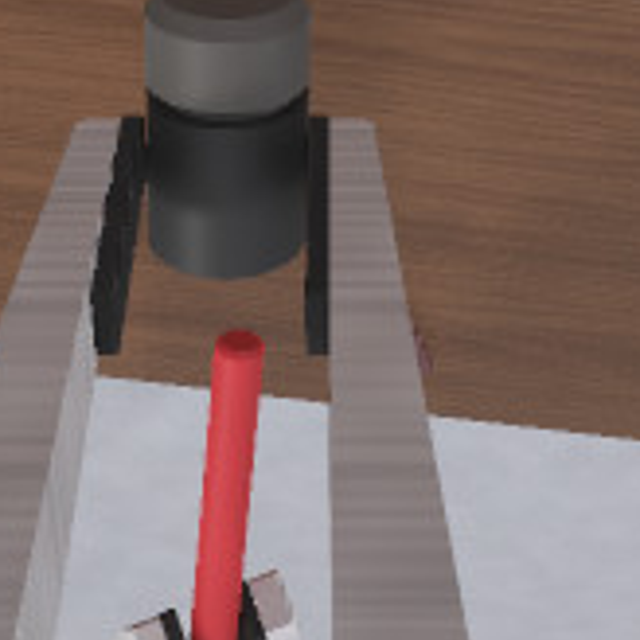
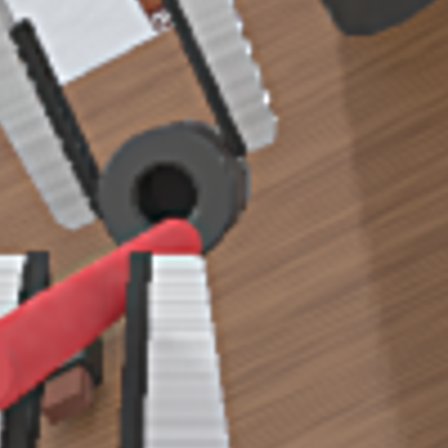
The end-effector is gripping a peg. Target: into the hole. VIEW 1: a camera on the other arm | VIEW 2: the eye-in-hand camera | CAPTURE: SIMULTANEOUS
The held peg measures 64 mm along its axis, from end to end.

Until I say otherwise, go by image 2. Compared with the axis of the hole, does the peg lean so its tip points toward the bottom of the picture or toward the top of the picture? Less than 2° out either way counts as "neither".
neither
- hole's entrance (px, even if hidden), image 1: (227, 237)
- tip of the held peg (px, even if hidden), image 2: (176, 244)
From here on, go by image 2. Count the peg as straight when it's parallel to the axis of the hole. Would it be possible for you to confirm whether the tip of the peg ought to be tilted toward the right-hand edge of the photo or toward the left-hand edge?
It ought to be tilted toward the left-hand edge.
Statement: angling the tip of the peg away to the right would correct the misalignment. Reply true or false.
false
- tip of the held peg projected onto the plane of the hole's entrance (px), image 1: (241, 213)
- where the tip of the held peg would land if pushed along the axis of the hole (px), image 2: (191, 230)
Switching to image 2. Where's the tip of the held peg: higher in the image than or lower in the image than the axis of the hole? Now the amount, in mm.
lower, 3.4 mm
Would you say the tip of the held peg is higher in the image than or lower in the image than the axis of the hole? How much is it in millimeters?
lower, 3.4 mm
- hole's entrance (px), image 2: (165, 197)
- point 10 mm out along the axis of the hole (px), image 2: (153, 204)
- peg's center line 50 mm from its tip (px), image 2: (42, 334)
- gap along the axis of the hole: 13.8 mm
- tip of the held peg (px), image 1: (240, 340)
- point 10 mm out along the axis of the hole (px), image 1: (226, 332)
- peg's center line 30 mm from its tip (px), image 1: (217, 593)
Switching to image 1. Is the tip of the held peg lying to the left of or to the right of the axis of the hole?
right
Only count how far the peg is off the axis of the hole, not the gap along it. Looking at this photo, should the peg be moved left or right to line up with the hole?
It should be moved left.
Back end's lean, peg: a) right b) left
b
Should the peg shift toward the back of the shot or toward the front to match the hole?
Toward the front
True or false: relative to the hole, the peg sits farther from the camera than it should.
True
